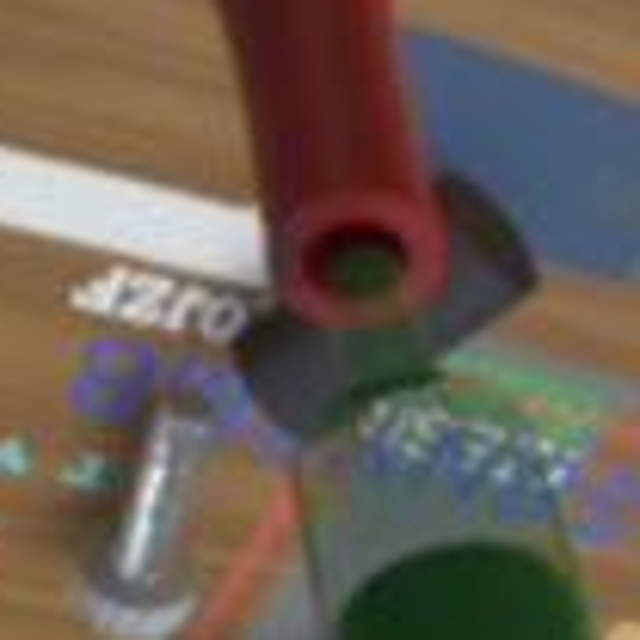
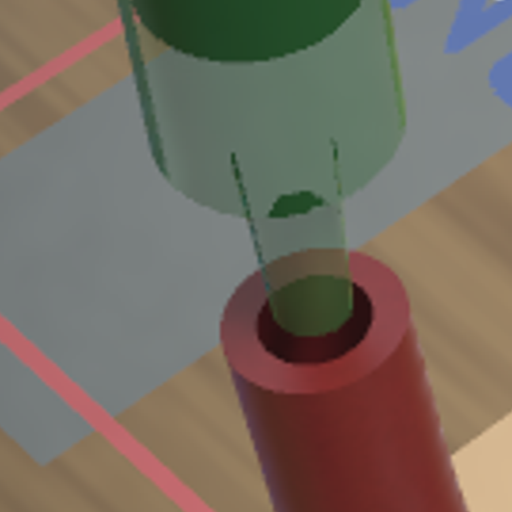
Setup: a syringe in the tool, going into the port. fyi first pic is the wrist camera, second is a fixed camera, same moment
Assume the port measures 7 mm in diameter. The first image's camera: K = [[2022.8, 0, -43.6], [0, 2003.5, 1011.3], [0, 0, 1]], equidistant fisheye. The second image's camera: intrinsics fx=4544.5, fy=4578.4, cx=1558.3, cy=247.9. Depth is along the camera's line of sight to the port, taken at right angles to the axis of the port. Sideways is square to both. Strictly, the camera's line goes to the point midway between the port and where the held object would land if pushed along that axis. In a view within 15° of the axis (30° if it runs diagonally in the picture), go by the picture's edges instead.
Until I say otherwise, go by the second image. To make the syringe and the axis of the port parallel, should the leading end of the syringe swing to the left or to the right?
right
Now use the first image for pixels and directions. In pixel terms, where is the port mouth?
[355, 260]
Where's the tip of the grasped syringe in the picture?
[362, 278]
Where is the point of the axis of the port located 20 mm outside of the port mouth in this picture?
[394, 486]
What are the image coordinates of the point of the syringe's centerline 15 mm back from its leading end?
[407, 441]
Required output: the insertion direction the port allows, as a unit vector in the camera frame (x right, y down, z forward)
[0.02, -0.88, 0.48]
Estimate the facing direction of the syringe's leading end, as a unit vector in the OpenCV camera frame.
[-0.04, -0.86, 0.50]
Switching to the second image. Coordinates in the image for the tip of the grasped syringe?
[312, 305]
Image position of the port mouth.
[314, 319]
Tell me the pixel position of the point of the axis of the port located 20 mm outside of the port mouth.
[250, 100]
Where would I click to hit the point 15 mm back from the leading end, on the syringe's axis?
[281, 142]
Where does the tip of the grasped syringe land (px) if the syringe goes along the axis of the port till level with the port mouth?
[317, 322]
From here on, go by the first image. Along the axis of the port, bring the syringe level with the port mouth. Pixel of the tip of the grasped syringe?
[359, 262]
